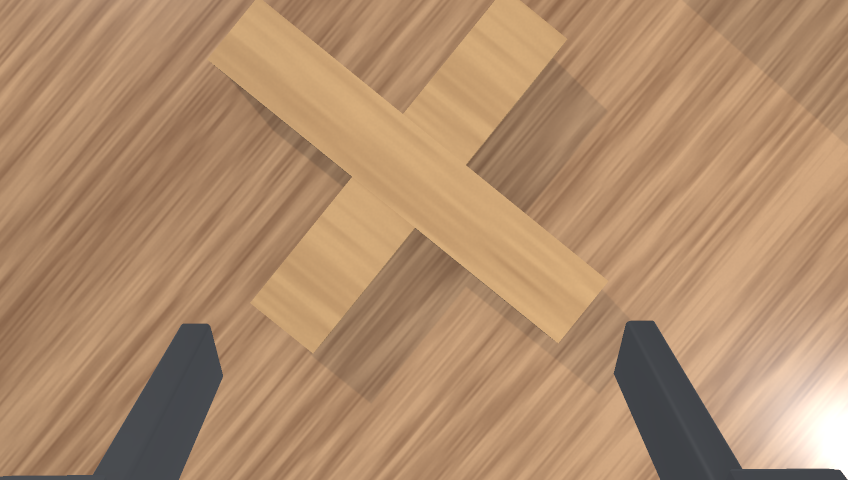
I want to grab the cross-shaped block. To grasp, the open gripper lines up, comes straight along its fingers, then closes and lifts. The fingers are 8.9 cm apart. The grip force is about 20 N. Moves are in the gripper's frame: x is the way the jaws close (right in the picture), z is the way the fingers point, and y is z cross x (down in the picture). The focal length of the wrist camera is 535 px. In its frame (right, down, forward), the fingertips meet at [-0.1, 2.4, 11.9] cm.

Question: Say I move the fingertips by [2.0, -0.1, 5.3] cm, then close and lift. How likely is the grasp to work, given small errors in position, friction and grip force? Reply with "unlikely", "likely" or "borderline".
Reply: unlikely
